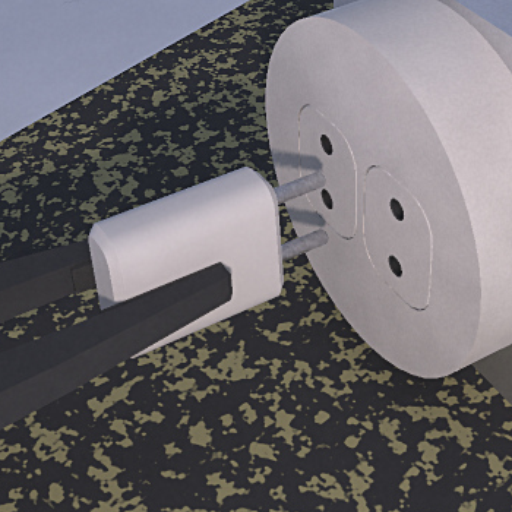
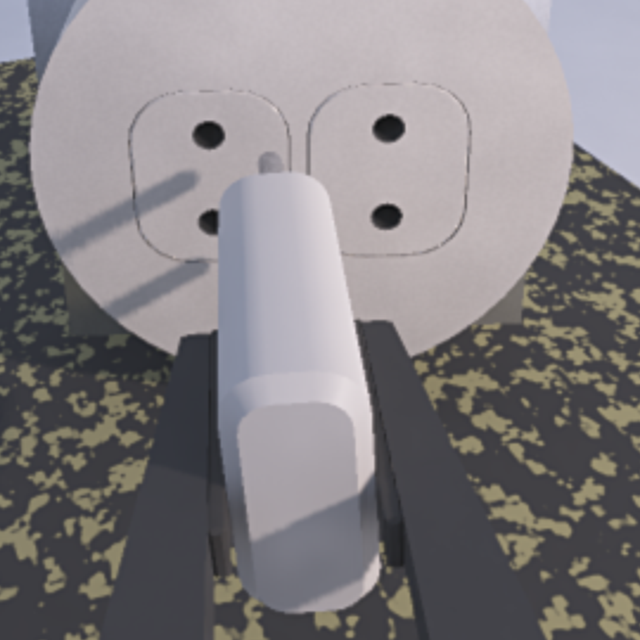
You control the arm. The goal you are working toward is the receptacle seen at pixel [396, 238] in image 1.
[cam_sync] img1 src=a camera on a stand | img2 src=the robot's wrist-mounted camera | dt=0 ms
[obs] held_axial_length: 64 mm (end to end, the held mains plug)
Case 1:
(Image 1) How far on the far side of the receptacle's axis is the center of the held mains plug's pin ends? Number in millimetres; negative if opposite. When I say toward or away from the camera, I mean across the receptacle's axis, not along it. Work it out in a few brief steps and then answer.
Image 1: leading end at [323, 207], receptacle at [396, 238]
Image 2: leading end at [274, 206], receptacle at [387, 173]
Let g be the gap along the axis, d the offset away from image 1's camera, and s the offset downward in image 1
s ≈ -14.7 mm
In image 1 it looks 14.4 mm out along the axis: 0.89 g + 0.45 d + 0.01 s = 14.4
In image 2 it looks -21.1 mm across the axis (right is positive): -0.88 d + 0.48 s = -21.1
Solving: g = 8.3 mm, d = 16.0 mm
So: 16.0

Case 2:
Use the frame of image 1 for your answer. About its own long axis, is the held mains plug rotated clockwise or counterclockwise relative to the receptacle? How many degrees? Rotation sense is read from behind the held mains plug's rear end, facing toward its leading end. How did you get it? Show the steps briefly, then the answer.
Across its leading end, its midline runs from [321, 171] to [325, 241]
Matched to the receptacle, that would run from [323, 173] to [324, 240]
So it's rolled about 3° counterclockwise
So: 3° counterclockwise

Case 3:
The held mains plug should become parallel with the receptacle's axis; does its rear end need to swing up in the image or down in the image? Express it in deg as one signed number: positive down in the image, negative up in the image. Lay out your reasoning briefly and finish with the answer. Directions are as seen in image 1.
Leading end at [323, 207]
50 mm back along its center line: [155, 275]
If it were straight, that would be at [155, 275]
The difference has a component of 0.0 px down in the image
At about 3.99 px/mm, that's 0.0 / 3.99 = 0.0 mm
Its rear end leans asin(0.0 / 50) = 0° that way
So: 0
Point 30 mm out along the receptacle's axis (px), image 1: [296, 281]
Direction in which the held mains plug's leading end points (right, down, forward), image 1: [0.87, -0.30, 0.39]
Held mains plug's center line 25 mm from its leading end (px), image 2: [282, 296]
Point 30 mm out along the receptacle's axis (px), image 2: [419, 273]
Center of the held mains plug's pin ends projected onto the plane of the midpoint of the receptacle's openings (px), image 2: [271, 182]
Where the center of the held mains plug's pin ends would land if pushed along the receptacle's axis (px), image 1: [349, 196]
